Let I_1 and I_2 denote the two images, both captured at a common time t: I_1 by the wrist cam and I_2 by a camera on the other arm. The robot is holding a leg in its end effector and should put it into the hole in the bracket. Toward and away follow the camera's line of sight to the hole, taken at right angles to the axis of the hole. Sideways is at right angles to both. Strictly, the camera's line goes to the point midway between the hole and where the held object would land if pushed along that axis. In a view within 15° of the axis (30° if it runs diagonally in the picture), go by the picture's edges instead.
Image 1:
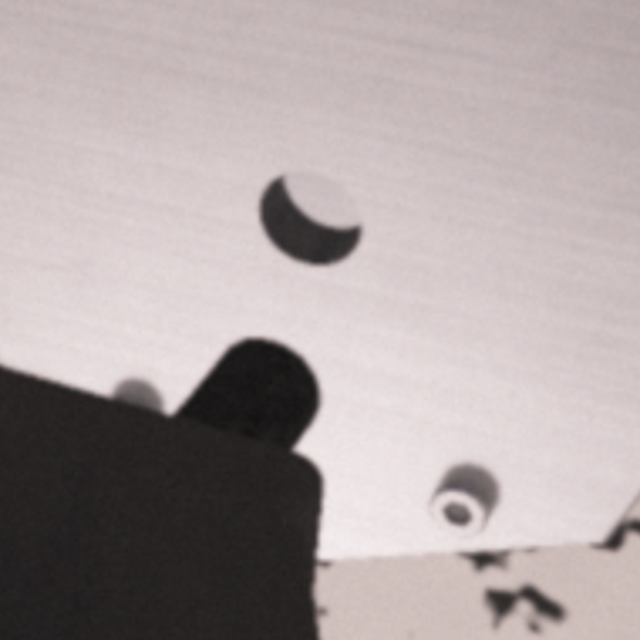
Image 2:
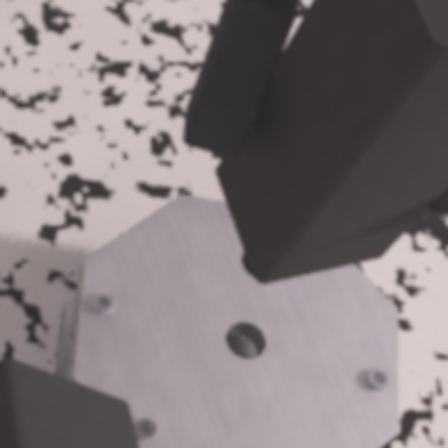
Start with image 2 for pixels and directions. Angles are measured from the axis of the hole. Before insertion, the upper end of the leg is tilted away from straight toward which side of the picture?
Left

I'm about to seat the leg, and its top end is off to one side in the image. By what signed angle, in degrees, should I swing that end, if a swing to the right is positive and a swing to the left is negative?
2°

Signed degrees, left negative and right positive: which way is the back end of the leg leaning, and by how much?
-2°

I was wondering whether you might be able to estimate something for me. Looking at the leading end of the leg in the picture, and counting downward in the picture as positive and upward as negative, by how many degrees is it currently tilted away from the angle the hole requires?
-4°

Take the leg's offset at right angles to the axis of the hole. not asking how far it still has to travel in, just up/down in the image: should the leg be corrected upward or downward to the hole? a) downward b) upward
a

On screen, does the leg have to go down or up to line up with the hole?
Down

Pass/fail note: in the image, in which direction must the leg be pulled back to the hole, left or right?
Right

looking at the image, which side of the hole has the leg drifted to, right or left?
left
